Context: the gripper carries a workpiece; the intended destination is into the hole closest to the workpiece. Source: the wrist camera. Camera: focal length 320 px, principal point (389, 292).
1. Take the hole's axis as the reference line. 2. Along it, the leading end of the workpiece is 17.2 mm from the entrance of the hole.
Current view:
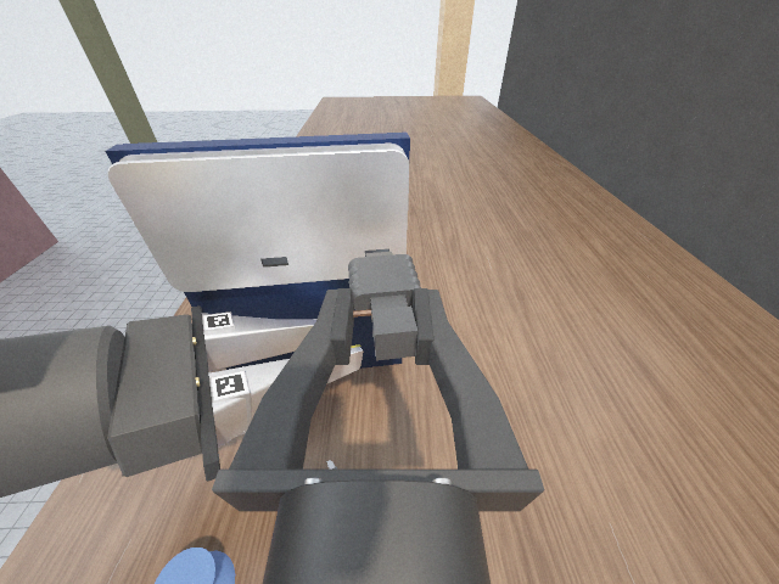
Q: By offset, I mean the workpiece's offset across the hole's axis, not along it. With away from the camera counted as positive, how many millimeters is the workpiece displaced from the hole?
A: -9.9 mm

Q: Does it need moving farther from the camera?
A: Yes.

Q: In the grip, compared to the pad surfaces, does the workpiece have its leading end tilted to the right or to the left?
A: left
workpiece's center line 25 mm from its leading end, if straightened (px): (384, 283)
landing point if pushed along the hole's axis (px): (375, 240)
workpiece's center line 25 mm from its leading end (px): (384, 283)
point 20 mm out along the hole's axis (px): (380, 272)

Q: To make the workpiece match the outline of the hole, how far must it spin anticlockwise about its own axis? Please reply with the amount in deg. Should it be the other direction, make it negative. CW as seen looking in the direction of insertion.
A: 0
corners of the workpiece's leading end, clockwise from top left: (366, 253), (391, 251), (391, 259), (367, 261)

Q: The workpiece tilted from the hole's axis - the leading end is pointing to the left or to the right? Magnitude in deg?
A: 0 deg
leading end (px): (379, 256)

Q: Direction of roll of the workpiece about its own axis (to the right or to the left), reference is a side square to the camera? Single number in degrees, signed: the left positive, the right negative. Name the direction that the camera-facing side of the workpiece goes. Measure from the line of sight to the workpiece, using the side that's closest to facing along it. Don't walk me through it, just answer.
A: -8
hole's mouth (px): (377, 253)
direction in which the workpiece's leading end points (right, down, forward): [-0.13, -0.65, 0.75]

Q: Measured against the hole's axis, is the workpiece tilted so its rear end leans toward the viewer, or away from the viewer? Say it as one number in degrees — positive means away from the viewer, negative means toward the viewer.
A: 0

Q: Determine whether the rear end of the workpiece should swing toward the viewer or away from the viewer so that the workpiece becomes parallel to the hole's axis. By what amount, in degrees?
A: 0 deg
